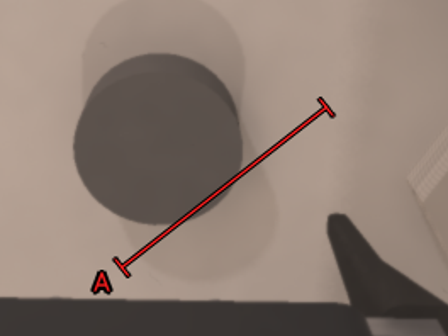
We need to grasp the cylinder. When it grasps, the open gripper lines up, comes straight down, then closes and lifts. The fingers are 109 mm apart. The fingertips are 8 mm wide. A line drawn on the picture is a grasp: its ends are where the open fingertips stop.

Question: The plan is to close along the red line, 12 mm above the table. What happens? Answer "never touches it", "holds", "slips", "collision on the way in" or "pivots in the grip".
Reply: slips
